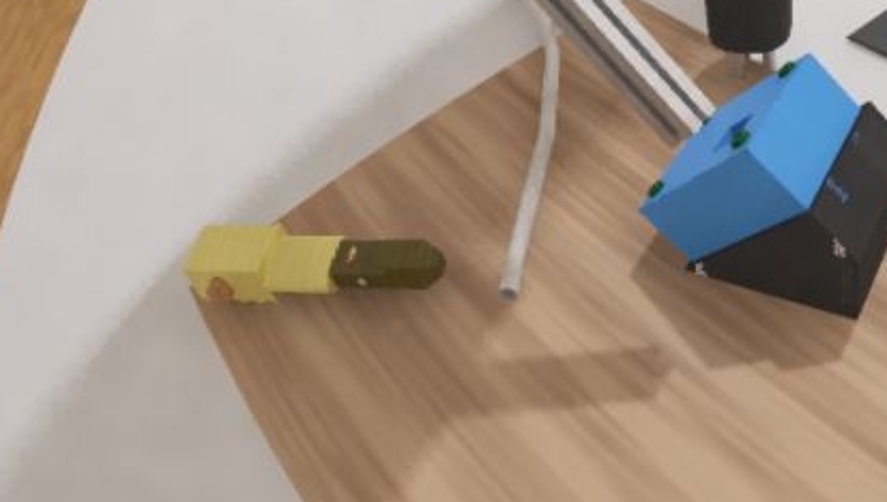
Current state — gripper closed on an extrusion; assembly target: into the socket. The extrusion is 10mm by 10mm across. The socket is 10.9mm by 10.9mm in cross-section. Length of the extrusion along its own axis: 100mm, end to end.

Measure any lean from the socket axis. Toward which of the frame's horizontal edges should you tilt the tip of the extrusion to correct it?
Toward the top edge
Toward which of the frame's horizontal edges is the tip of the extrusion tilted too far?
Toward the bottom edge
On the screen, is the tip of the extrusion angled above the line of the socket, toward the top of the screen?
No
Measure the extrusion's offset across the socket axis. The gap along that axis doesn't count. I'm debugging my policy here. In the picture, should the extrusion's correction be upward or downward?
Upward
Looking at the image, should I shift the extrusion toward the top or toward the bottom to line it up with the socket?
Shift it toward the top of the image.
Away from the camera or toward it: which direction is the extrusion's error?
Toward the camera.
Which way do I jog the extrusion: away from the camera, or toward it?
away
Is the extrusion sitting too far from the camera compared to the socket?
No
